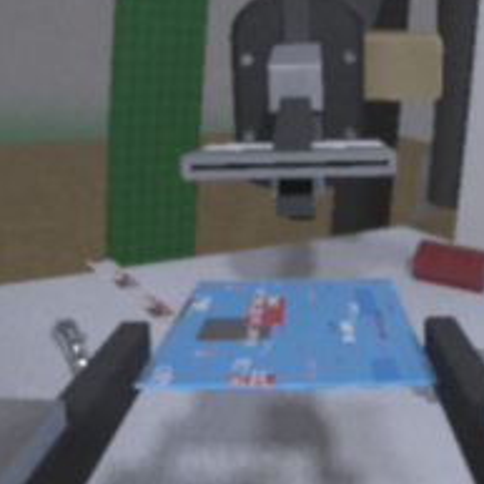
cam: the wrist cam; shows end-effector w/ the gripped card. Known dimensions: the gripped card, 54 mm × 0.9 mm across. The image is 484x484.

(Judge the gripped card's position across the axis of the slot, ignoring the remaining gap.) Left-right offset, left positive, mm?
-1.5 mm
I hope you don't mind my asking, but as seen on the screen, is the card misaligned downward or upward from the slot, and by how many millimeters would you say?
Downward, 32.5 mm
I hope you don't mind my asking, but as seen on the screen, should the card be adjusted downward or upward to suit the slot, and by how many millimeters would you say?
Upward, 32.5 mm
